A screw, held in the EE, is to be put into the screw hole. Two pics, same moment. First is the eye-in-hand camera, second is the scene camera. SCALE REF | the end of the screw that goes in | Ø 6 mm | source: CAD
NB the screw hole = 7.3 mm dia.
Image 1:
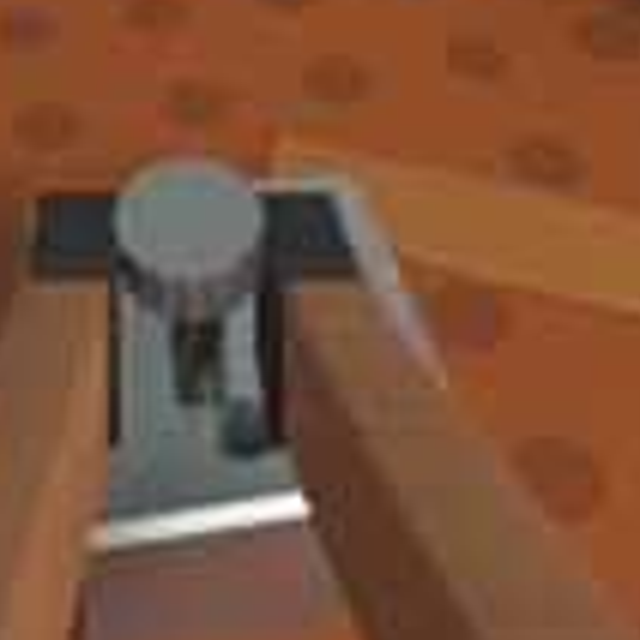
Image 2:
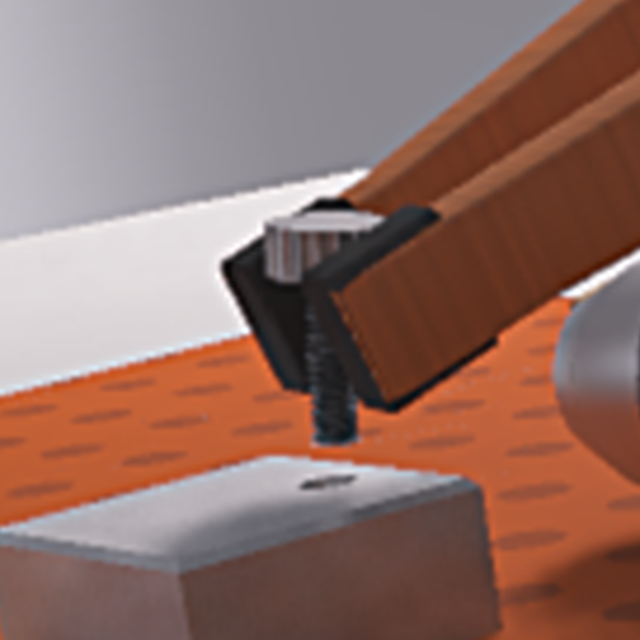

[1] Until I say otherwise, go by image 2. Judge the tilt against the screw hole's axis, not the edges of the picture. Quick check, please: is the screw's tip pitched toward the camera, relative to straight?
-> No
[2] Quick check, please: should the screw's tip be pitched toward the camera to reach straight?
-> Yes
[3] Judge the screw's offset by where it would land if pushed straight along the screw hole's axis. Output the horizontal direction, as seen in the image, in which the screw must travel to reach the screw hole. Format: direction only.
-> left
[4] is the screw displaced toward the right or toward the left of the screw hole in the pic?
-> toward the right
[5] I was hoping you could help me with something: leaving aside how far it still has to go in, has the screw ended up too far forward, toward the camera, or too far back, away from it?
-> forward
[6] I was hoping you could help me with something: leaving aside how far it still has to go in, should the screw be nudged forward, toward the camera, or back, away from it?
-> back
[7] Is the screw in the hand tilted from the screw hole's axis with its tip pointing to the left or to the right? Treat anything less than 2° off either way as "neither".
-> Left
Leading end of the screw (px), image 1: (201, 391)
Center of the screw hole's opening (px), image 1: (242, 428)
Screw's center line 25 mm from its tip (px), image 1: (188, 220)
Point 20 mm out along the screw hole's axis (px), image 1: (250, 282)
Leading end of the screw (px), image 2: (336, 442)
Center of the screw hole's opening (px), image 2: (327, 482)
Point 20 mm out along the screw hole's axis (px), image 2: (299, 313)
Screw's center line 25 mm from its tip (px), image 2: (326, 225)
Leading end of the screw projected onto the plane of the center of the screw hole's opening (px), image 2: (343, 486)
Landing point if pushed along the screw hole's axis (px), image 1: (200, 428)
